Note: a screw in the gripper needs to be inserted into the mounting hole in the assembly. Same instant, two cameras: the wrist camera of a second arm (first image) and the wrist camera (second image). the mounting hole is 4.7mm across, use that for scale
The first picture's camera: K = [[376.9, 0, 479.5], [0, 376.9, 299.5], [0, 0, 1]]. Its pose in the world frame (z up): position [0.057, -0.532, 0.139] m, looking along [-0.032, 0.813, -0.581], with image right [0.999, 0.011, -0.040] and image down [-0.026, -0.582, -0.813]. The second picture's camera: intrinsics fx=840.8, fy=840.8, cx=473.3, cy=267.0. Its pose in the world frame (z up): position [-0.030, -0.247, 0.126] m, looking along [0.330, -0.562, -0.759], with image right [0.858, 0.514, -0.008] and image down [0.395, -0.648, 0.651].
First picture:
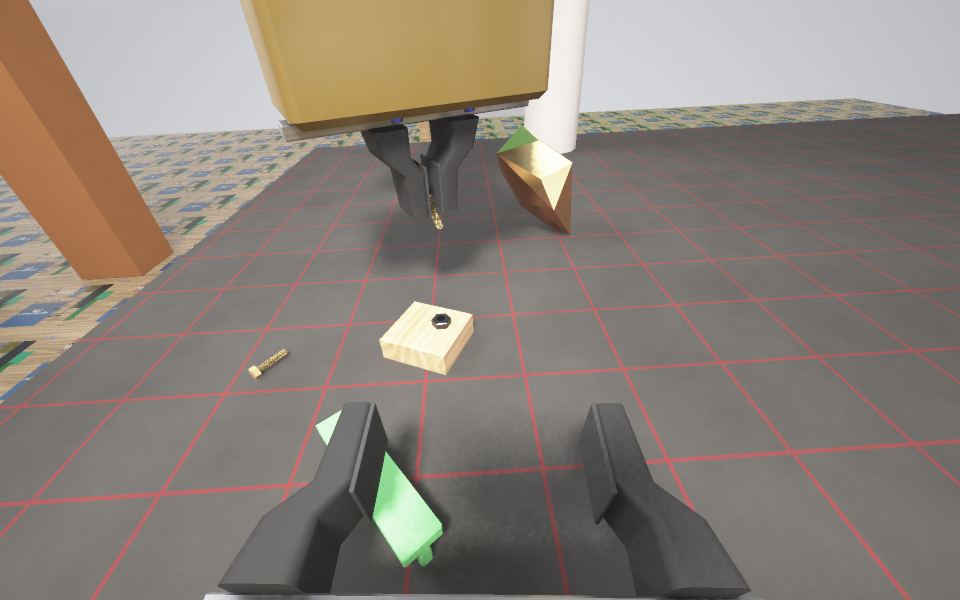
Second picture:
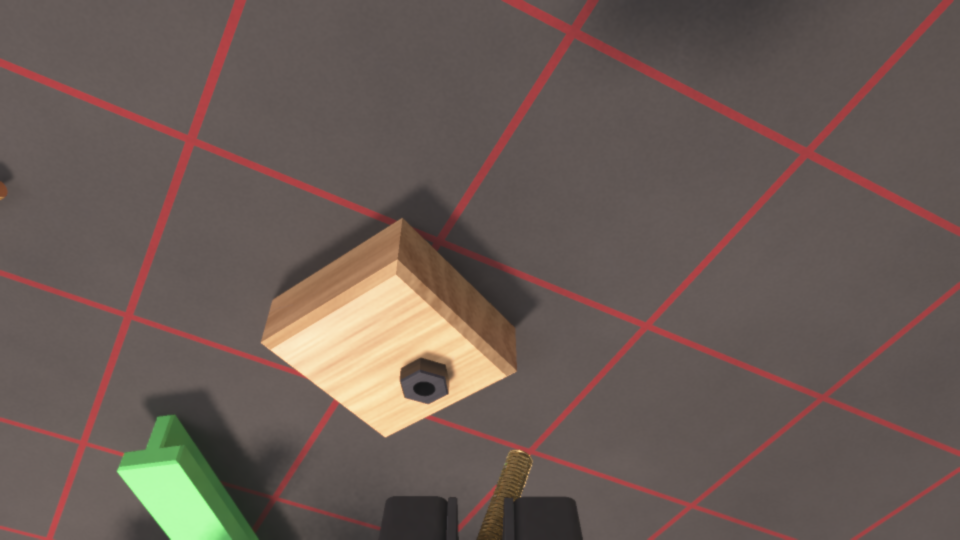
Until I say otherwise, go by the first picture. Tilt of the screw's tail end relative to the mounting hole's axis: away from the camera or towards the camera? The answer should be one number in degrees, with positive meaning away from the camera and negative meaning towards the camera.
-10
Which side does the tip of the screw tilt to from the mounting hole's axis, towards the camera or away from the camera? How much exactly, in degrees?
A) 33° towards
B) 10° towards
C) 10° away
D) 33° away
C
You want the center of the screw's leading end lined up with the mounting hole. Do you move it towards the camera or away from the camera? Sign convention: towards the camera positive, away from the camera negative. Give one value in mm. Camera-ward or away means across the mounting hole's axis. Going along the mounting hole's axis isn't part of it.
34.0
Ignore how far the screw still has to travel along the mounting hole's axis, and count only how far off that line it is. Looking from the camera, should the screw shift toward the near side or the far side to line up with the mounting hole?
Near side
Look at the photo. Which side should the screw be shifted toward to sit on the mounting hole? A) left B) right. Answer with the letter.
A
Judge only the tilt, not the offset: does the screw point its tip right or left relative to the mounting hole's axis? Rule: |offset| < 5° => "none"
Right
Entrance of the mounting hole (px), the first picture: [441, 318]
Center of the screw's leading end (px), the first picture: [440, 226]
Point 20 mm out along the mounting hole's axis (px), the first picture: [437, 288]
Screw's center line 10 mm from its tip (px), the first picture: [433, 212]
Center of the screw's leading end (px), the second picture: [520, 457]
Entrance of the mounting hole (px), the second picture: [424, 388]
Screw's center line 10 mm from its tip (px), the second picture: [500, 513]
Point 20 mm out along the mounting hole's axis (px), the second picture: [418, 468]
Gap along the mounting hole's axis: 39.1 mm
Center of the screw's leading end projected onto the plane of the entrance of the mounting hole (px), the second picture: [513, 284]
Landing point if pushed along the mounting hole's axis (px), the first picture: [446, 284]
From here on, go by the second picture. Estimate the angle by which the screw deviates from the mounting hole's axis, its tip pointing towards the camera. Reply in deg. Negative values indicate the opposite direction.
3
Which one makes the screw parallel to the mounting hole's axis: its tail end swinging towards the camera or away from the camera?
Towards
